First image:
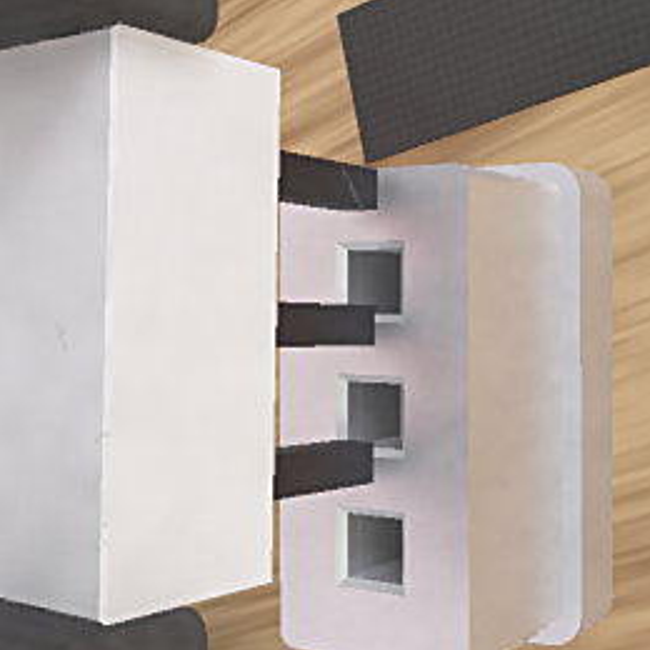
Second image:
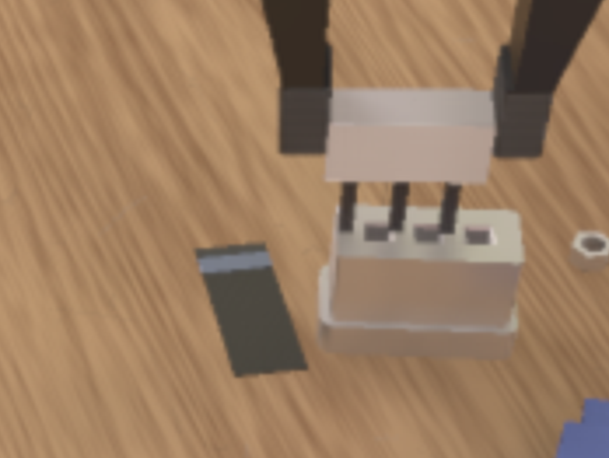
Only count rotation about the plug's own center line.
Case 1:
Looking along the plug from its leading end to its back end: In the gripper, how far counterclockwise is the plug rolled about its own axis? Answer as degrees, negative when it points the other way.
0.0
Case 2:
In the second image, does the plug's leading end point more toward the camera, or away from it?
Away
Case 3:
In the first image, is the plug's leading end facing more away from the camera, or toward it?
Away
